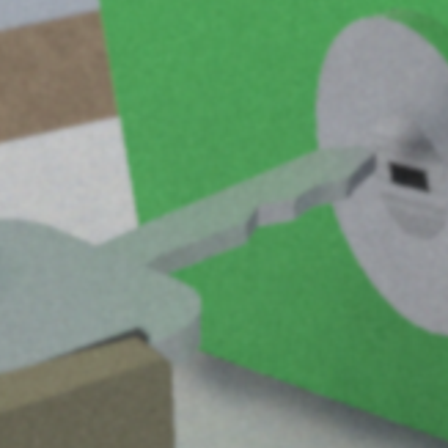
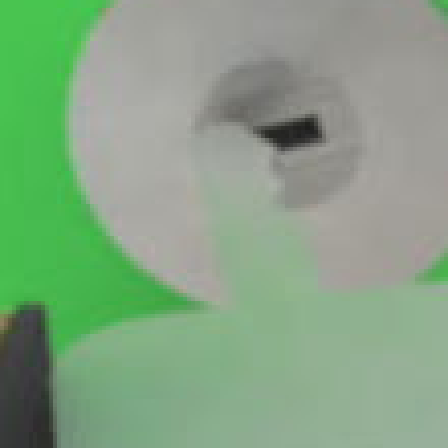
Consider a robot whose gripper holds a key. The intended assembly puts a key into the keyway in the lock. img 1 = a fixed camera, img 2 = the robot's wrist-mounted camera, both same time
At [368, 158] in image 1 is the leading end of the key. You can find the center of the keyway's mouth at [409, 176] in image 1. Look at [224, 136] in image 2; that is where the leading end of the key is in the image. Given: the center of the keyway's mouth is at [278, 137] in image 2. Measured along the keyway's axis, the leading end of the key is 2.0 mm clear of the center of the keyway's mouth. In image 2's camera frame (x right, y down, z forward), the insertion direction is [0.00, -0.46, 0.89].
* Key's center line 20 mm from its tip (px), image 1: [211, 227]
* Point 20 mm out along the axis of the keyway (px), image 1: [219, 244]
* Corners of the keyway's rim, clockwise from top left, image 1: [388, 160], [427, 169], [430, 193], [391, 183]
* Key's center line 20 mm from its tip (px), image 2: [262, 247]
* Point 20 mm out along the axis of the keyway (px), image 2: [249, 273]
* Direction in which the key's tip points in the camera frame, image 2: [-0.24, -0.38, 0.90]
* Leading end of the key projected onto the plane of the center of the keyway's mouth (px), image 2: [228, 124]
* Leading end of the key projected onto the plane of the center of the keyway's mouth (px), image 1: [386, 152]

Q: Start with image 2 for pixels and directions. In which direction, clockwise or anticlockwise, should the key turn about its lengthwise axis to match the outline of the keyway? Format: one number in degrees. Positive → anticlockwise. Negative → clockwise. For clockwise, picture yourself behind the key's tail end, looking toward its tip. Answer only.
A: 14

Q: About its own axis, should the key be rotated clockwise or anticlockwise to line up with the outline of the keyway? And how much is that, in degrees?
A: 14° anticlockwise

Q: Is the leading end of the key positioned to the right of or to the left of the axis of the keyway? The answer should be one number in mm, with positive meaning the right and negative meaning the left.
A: -3.7

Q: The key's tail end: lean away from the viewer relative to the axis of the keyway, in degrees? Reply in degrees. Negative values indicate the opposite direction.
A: -8
